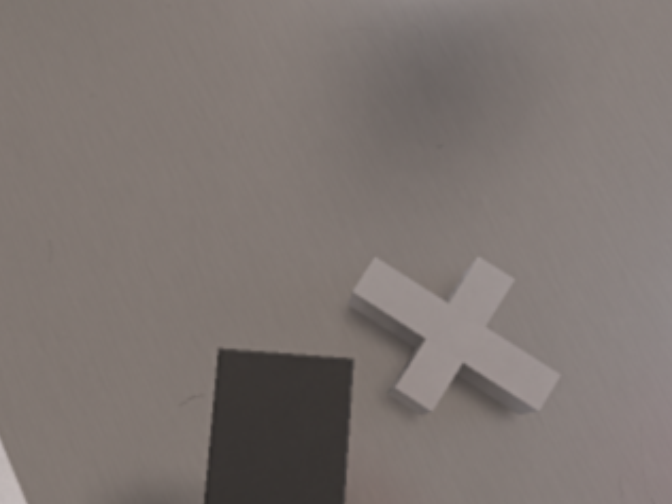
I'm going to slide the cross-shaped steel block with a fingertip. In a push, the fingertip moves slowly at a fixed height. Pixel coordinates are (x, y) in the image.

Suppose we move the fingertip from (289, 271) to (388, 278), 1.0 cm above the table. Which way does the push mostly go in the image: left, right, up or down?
right

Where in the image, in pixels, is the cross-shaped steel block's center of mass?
(449, 338)

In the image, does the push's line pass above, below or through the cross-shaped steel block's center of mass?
Above it

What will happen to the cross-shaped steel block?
It slides, and turns clockwise by about 10° (seen from above).
